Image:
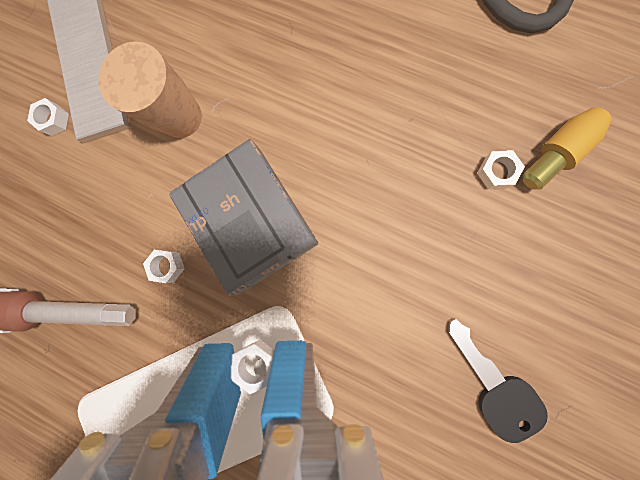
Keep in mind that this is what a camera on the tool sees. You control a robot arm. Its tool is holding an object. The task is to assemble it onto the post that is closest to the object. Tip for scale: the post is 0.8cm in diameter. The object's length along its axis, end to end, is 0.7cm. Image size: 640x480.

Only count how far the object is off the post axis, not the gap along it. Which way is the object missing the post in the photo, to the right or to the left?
It's missing it to the right.

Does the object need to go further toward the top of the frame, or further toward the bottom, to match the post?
Further toward the bottom

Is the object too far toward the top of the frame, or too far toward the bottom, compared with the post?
Too far toward the top

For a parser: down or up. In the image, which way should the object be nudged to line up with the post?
down
